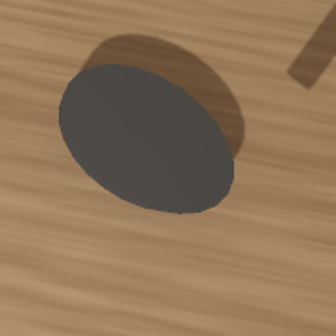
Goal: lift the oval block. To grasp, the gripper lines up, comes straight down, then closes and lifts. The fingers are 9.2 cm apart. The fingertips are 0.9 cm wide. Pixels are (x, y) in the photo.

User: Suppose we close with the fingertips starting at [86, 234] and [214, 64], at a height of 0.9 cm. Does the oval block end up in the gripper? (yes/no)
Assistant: yes
